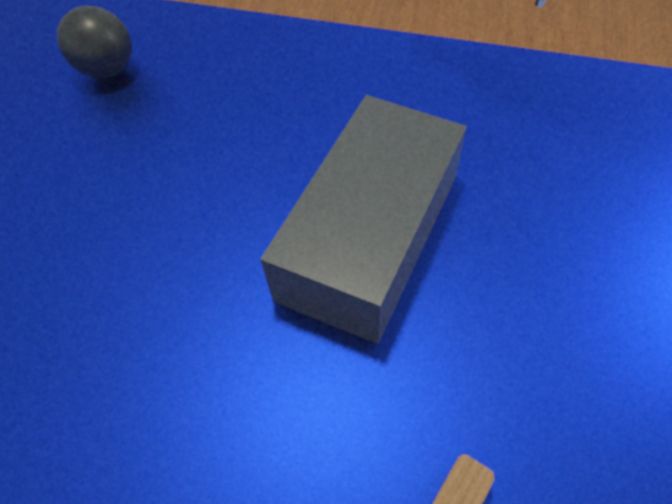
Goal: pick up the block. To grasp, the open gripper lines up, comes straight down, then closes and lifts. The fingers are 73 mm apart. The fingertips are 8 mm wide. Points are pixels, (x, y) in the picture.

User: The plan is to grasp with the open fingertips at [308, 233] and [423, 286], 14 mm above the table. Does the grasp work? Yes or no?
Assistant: No
